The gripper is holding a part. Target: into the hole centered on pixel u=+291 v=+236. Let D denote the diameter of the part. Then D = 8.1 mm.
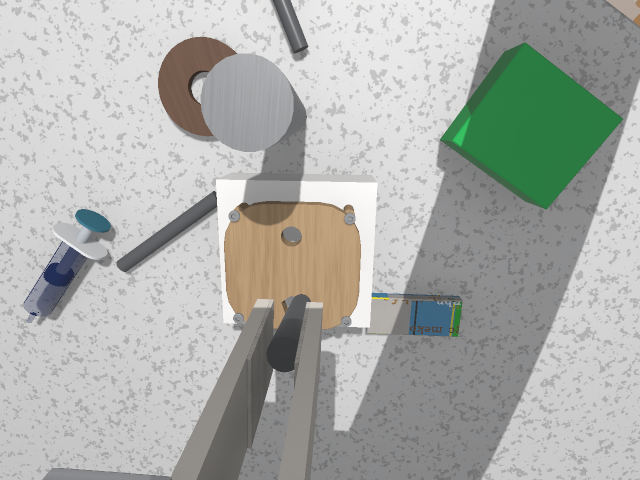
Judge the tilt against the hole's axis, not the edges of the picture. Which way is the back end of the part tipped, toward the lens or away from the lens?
Toward the lens
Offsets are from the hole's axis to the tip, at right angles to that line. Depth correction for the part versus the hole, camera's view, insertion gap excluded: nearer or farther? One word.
nearer
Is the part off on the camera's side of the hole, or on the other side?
the other side
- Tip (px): (301, 304)
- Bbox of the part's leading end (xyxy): [291, 294, 311, 314]
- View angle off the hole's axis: 16°
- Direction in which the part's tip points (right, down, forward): [0.01, 0.00, 1.00]
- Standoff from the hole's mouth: 22.0 mm
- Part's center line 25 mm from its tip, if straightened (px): (295, 334)
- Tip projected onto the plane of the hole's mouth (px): (305, 284)
